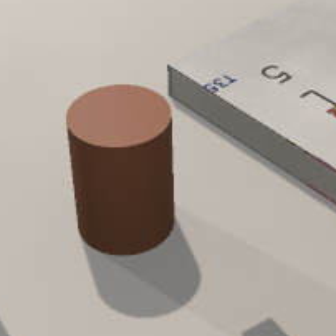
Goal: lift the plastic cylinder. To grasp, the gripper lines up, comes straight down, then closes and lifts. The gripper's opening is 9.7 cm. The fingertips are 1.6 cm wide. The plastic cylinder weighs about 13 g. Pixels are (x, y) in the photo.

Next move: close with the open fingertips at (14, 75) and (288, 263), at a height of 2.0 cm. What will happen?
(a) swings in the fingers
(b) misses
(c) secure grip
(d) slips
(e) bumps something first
c
